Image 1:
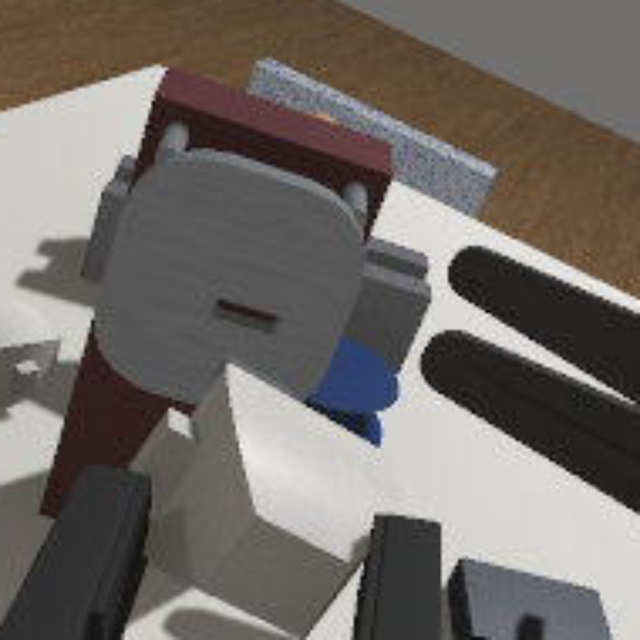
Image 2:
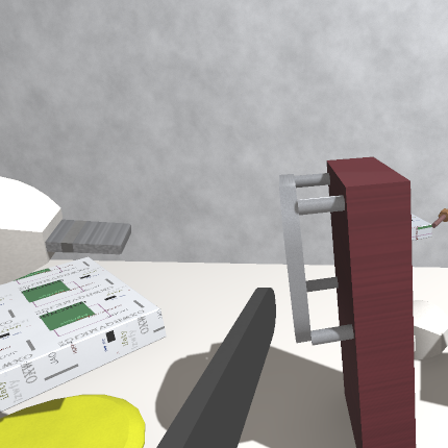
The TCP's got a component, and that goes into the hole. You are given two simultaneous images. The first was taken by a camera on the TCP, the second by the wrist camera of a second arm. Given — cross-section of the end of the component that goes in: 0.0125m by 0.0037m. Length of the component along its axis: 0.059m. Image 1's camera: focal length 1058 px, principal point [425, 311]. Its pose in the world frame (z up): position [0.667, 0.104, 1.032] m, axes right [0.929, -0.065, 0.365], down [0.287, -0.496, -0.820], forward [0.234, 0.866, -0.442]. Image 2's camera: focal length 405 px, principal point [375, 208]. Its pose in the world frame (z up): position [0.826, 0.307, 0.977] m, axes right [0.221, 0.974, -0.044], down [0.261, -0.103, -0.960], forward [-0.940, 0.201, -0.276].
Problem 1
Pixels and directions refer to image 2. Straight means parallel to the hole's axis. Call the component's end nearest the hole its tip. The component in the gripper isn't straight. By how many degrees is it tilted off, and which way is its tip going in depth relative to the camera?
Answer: 8°, tip away from the camera
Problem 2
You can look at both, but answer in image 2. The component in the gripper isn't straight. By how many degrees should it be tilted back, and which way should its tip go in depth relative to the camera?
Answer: 8°, tip toward the camera
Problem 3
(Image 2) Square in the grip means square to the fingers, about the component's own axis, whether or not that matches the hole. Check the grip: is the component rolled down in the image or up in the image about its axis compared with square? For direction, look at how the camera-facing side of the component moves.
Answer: Down
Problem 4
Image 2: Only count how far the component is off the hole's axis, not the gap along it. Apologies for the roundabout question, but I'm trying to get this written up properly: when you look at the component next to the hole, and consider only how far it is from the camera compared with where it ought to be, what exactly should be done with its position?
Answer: Move it farther from the camera
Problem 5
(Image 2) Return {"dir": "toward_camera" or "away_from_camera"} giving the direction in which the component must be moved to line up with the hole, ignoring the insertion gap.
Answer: {"dir": "away_from_camera"}
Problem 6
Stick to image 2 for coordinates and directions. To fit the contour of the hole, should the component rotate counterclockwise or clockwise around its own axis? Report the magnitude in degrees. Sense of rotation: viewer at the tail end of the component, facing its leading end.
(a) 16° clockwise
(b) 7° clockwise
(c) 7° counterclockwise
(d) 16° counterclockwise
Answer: d
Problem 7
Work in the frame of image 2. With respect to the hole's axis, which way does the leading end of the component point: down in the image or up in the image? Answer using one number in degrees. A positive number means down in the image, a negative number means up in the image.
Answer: 10
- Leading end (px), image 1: [252, 379]
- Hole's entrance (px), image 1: [245, 318]
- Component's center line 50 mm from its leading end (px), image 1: [273, 538]
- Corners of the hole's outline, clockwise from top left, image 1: [218, 300], [278, 318], [272, 336], [212, 318]
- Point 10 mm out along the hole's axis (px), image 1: [241, 342]
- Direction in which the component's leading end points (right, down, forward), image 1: [-0.20, -0.33, 0.92]
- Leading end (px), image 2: [126, 238]
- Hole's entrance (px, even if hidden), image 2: [289, 270]
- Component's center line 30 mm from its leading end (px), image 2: [15, 232]
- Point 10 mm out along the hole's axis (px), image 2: [261, 274]
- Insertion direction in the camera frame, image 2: [0.97, -0.10, 0.20]
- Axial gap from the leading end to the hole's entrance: 51.0 mm
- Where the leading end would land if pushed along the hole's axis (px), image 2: [283, 221]
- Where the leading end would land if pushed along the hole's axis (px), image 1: [271, 244]
